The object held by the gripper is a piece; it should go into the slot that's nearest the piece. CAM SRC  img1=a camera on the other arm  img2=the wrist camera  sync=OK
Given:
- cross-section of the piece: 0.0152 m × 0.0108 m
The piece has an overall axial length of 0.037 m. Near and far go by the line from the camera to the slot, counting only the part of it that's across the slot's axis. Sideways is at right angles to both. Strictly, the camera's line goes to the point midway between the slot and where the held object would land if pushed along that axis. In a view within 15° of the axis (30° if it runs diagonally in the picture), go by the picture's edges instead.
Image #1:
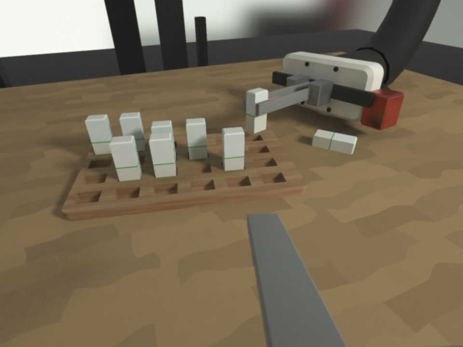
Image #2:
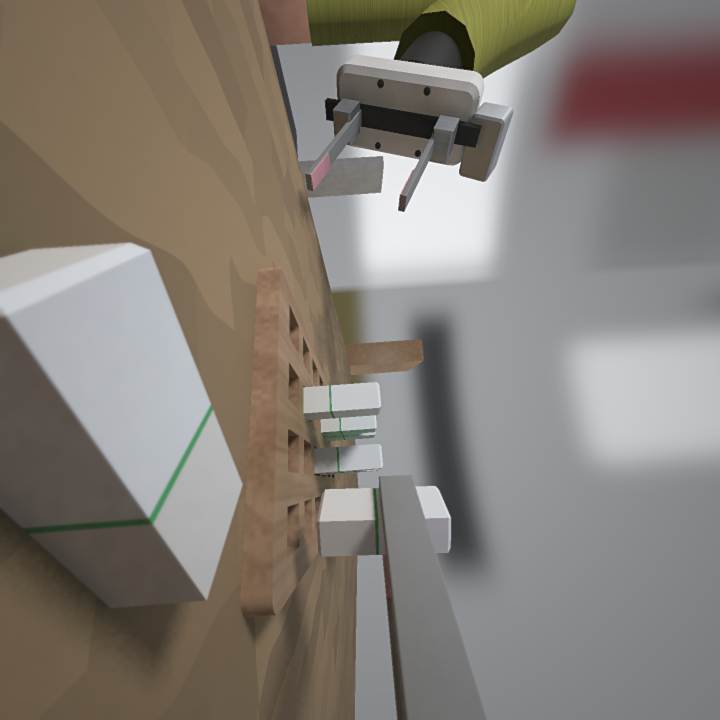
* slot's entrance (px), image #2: (293, 527)
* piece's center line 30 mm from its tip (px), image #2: (421, 517)
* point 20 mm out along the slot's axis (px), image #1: (253, 118)
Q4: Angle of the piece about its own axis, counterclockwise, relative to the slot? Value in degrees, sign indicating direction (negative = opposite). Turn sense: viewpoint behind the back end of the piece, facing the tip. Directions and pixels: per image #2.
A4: 31
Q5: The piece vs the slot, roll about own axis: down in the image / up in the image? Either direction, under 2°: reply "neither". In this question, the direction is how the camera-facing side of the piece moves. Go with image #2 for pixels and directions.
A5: down
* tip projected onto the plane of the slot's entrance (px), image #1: (255, 138)
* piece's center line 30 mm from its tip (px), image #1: (257, 98)
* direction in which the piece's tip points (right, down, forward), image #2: [-1.00, 0.03, 0.01]
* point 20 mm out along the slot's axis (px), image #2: (359, 522)
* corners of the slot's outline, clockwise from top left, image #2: (287, 506), (299, 502), (299, 546), (286, 558)
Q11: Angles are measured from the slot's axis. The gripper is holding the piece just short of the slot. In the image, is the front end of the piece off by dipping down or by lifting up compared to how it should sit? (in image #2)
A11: up
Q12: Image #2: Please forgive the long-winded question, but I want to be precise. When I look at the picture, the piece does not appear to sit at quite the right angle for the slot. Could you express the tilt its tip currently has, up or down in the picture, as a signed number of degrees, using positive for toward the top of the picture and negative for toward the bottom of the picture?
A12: +2°
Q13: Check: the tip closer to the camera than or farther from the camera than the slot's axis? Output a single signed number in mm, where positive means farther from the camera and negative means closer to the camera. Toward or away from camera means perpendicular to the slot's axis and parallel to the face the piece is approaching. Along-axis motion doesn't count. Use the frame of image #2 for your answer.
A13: -2.3
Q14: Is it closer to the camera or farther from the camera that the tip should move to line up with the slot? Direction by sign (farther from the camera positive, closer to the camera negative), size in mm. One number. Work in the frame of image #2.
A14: 2.3
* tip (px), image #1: (255, 130)
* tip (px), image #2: (320, 520)
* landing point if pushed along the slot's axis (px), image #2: (292, 522)
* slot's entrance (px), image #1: (252, 138)
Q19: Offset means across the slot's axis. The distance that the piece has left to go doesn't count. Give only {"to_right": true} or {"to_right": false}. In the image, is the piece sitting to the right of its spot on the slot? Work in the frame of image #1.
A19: {"to_right": true}
